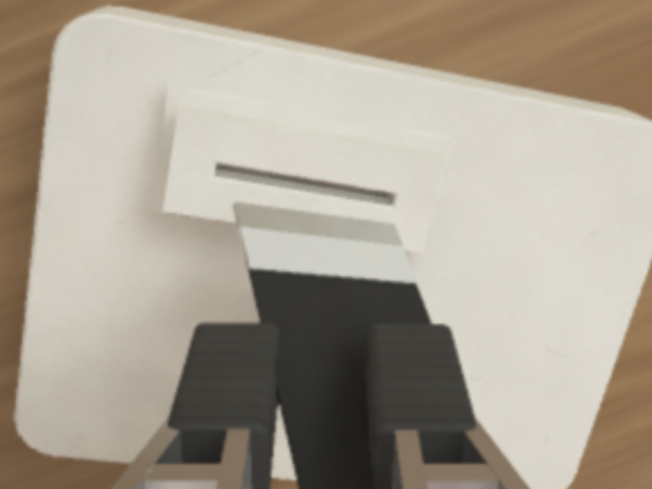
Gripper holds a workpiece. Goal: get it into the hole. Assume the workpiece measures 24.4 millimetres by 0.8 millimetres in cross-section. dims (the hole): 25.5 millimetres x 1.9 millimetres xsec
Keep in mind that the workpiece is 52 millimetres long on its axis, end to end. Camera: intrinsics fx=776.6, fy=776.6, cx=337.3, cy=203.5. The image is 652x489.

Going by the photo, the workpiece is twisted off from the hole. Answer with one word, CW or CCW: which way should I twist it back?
CCW

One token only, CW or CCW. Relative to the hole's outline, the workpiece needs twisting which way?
CCW

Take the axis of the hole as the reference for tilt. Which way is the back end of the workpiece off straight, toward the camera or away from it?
Away from the camera, by 34°.

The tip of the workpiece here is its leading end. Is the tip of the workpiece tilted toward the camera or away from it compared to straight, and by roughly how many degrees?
Toward the camera, 34°

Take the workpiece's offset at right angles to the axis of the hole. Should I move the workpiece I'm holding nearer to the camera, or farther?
I should move it nearer.

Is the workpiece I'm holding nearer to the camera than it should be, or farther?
It's farther than it should be.

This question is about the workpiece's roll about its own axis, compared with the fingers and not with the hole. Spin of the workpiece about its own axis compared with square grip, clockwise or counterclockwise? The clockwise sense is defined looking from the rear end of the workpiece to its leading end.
Clockwise

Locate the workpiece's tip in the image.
[318, 215]

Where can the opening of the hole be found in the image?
[306, 185]

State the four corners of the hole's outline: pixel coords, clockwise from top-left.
[216, 163], [396, 194], [392, 207], [213, 177]

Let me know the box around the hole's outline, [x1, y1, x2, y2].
[213, 163, 396, 207]

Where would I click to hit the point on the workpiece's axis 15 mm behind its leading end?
[348, 311]

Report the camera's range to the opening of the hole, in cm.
10.8 cm

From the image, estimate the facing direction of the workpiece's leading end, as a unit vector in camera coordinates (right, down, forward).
[-0.26, -0.76, 0.59]

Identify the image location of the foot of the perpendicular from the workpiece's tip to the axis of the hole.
[311, 201]

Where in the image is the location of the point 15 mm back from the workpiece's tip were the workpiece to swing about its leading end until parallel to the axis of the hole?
[331, 259]

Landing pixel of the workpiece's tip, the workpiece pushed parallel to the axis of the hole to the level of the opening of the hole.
[313, 198]
